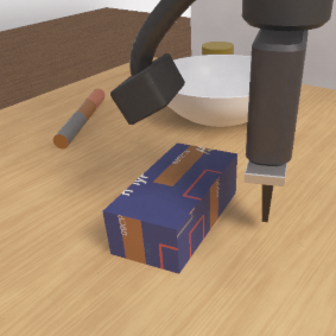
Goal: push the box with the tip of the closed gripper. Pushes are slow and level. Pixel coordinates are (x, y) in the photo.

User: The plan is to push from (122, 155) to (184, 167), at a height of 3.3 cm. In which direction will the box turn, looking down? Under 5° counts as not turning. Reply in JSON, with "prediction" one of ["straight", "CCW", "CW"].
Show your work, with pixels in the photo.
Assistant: In the photo, it goes mostly right.
The center of mass is at (178, 200). Projected to the push's height, it's at (177, 184).
The push's line passes above the center of mass.
Pushing right, above the center of mass, turns it clockwise.
Answer: {"prediction": "CW"}
